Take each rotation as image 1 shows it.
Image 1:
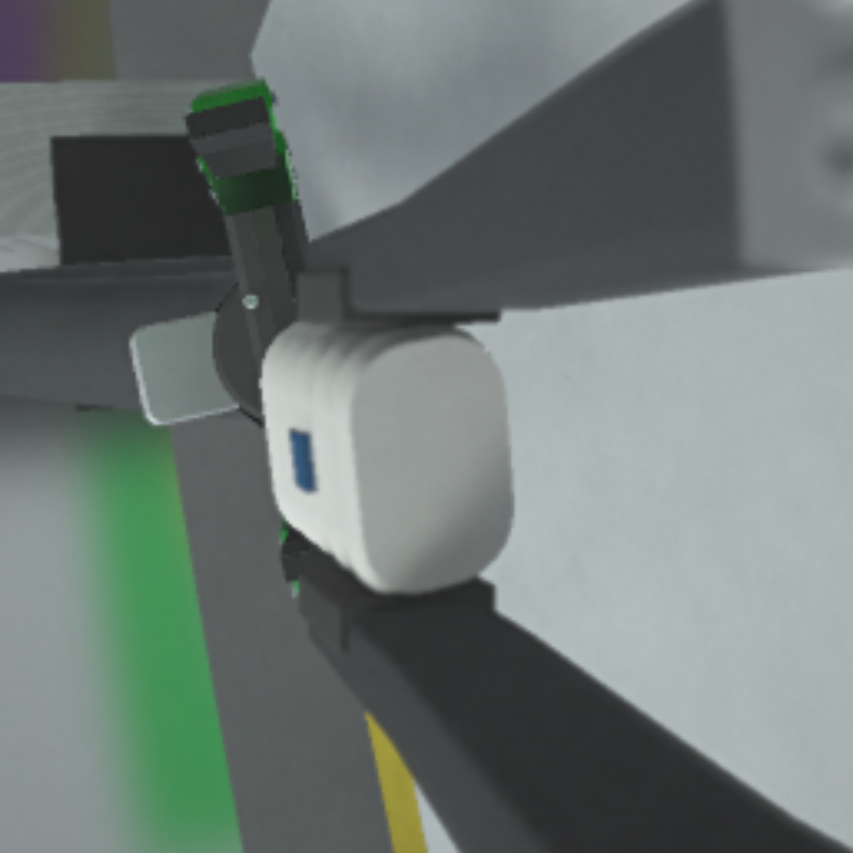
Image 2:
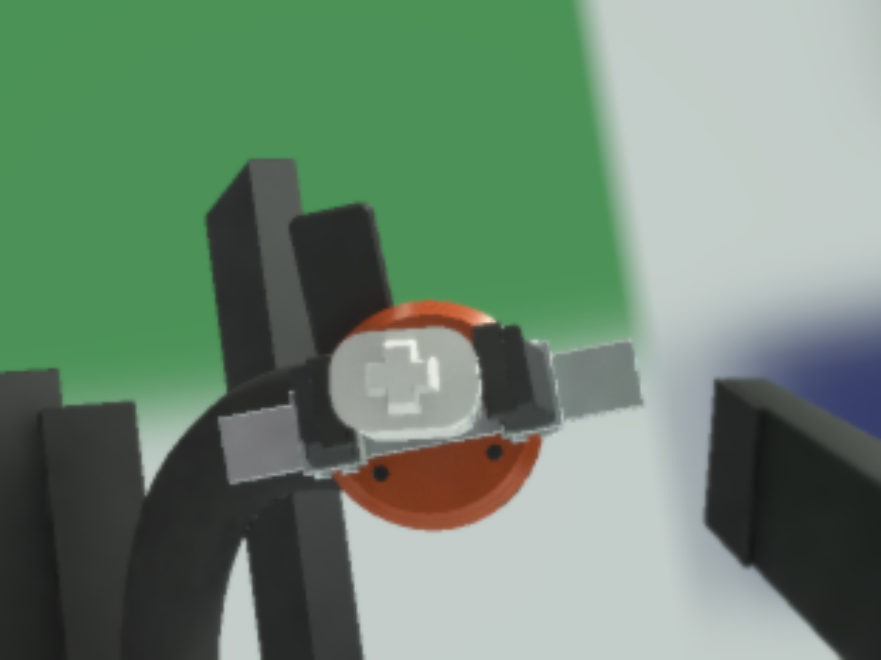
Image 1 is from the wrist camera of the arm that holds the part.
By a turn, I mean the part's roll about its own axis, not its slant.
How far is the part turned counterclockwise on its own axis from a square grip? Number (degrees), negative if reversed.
+7.6
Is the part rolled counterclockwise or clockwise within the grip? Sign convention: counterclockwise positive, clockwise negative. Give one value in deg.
+7.6
